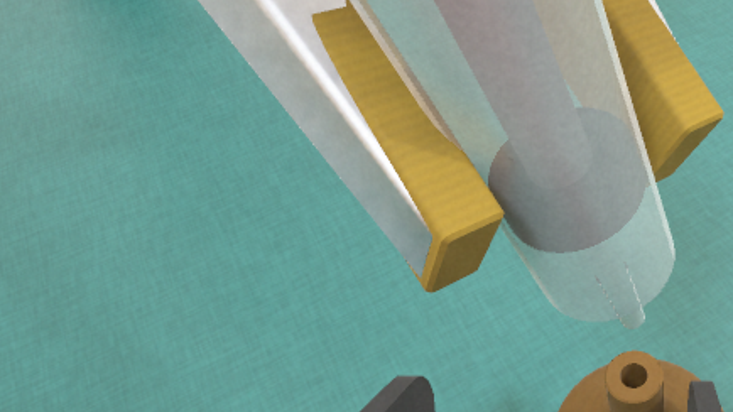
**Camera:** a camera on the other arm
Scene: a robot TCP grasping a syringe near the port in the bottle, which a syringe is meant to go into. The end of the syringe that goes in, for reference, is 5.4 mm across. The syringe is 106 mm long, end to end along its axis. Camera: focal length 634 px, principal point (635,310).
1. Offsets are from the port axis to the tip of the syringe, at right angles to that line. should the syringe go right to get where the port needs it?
no

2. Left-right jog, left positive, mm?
0.9 mm

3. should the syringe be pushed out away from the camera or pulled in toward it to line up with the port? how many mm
pulled in toward the camera, 1.2 mm

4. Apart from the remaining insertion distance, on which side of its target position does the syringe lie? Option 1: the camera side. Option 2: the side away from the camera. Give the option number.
2

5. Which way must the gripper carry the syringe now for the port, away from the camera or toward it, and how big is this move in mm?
Toward the camera, 1.2 mm.

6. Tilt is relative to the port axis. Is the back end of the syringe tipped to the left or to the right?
left

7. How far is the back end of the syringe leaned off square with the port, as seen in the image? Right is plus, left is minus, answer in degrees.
-11°
